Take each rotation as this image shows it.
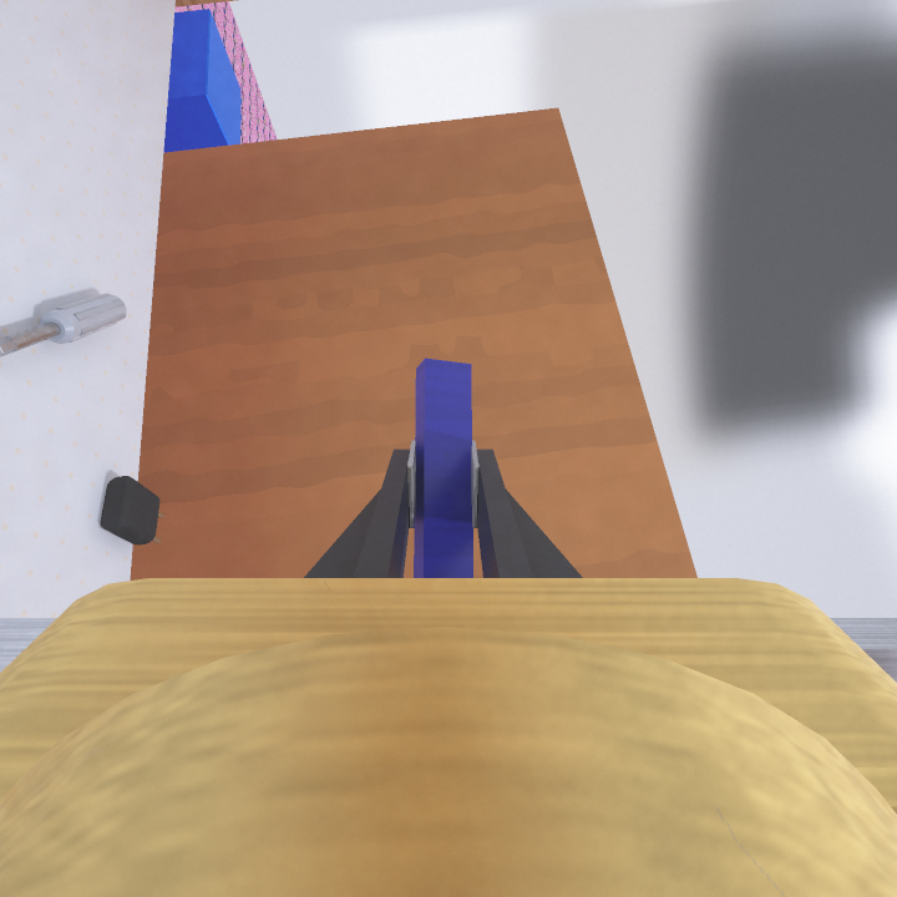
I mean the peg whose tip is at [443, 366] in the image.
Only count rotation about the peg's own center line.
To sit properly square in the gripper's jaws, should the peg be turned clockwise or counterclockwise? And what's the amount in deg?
counterclockwise, 19°
